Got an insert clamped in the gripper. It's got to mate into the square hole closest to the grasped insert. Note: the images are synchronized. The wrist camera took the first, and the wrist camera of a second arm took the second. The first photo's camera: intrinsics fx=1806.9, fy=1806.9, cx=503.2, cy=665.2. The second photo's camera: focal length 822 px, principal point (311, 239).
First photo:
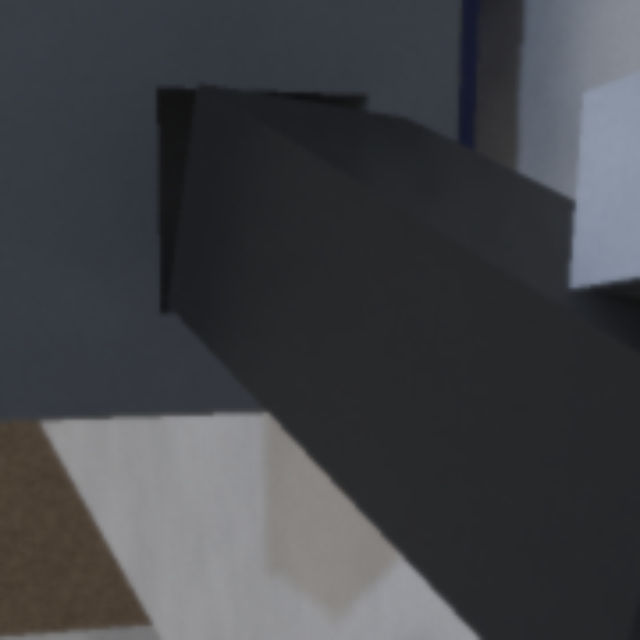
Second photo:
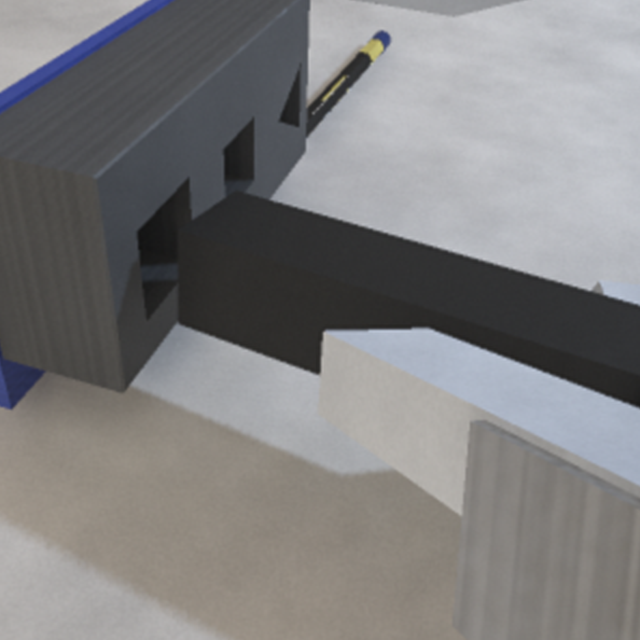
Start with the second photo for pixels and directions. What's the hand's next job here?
Swing the insert's rear end 4 degrees up in the image and 6 degrees away from the camera, pivoting on its tip. Turn it 7 degrees counterclockwise, as seen from its rear end. Then guide it straight in.
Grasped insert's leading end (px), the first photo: (287, 211)
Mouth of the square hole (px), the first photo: (265, 204)
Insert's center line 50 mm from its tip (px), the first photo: (452, 330)
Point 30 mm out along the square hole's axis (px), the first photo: (352, 227)
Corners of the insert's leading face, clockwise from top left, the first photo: (197, 82), (406, 117), (369, 327), (167, 305)
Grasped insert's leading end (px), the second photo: (207, 255)
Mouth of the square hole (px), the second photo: (168, 248)
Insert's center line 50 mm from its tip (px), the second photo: (412, 321)
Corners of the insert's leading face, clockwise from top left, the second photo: (177, 229), (236, 190), (233, 277), (178, 324)
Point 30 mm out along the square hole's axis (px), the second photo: (289, 277)
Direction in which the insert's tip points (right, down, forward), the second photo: [-0.89, -0.27, 0.36]
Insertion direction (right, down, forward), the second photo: [-0.94, -0.21, 0.26]
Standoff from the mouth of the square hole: 10 mm
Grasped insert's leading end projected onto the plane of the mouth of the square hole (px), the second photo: (168, 246)
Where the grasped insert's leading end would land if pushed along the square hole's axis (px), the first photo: (260, 203)
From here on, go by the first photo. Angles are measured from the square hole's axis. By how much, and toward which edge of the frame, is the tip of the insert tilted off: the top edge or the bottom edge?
7° toward the top edge
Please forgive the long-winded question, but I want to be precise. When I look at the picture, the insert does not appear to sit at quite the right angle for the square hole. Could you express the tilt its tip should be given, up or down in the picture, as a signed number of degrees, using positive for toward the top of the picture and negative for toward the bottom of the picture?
-7°
